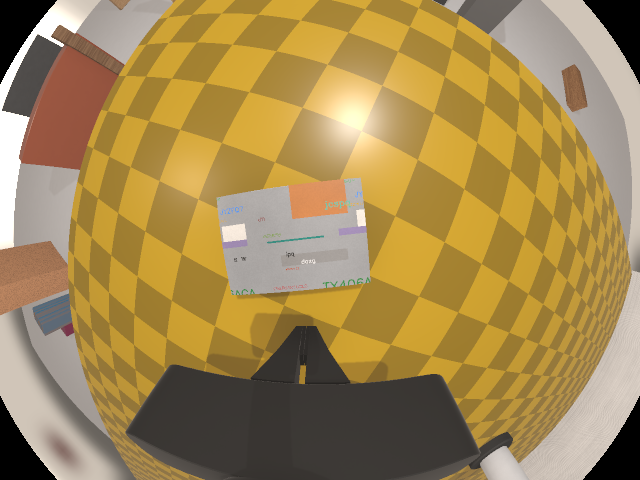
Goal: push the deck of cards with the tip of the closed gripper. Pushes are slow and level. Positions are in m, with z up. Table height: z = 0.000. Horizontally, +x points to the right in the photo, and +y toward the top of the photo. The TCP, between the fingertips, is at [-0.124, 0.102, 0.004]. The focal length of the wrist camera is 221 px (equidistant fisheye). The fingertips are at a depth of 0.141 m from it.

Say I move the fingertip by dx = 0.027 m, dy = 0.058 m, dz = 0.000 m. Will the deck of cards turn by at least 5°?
Yes

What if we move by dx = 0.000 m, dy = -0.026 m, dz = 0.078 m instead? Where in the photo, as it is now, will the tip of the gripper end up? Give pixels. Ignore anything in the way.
[298, 453]
